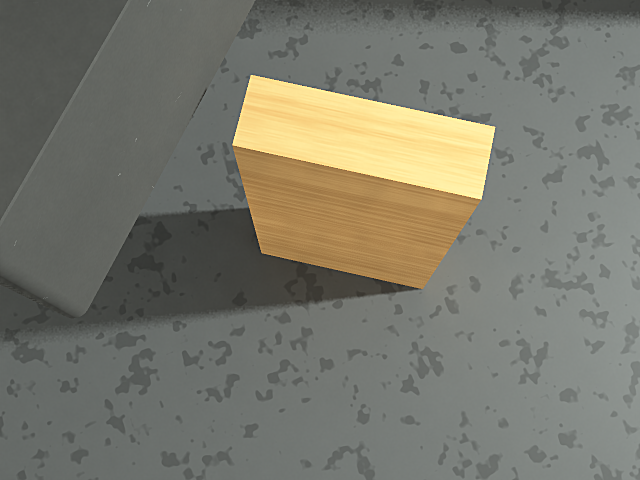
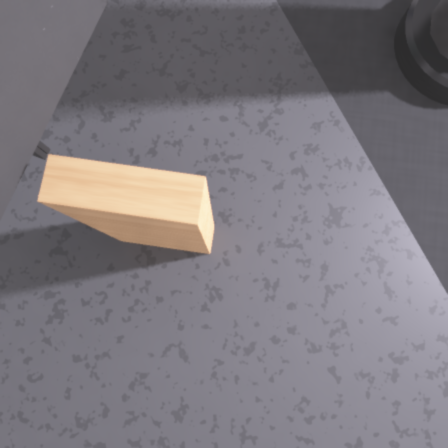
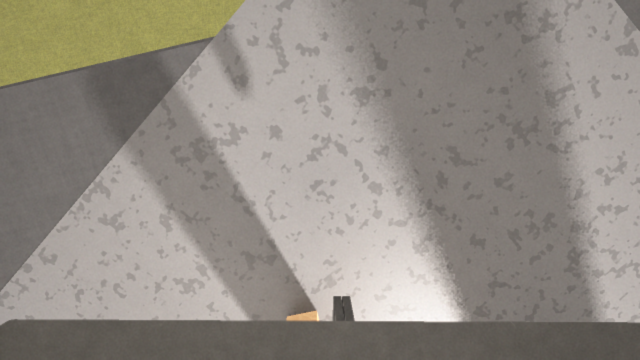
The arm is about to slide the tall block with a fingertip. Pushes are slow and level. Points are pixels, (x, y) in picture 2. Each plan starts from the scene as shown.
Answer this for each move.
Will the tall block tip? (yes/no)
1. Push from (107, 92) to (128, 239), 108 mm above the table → yes
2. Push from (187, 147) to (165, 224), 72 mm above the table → yes
